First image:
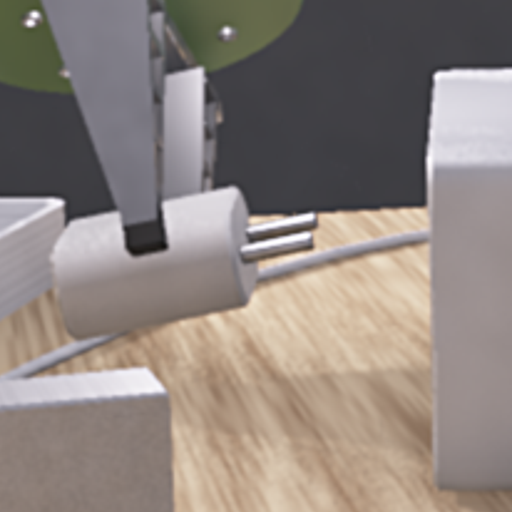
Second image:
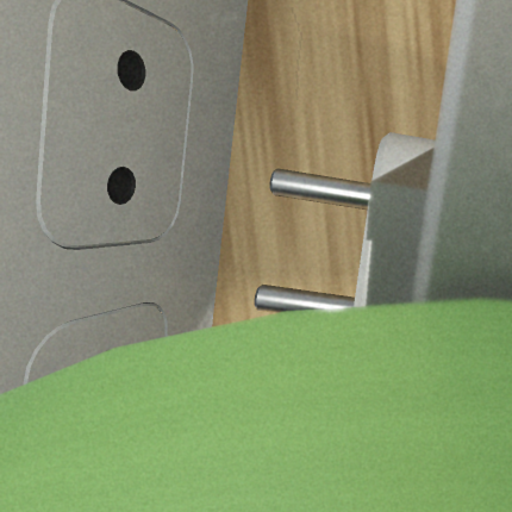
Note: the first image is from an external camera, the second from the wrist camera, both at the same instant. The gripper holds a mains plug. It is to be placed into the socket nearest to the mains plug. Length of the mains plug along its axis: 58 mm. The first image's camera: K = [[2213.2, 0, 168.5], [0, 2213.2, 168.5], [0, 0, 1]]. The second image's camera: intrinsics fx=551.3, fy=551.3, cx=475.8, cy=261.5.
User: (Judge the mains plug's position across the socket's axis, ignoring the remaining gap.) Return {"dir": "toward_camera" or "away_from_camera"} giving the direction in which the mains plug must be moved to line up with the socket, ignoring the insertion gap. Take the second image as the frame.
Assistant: {"dir": "away_from_camera"}
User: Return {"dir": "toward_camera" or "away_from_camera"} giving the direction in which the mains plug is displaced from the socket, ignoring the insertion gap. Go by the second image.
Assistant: {"dir": "toward_camera"}
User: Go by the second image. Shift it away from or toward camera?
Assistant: Away
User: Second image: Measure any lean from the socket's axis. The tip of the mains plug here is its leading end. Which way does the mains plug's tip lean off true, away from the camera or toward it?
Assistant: Toward
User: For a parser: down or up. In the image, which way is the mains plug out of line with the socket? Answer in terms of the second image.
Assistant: down
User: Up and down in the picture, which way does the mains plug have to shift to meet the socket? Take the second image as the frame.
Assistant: Up
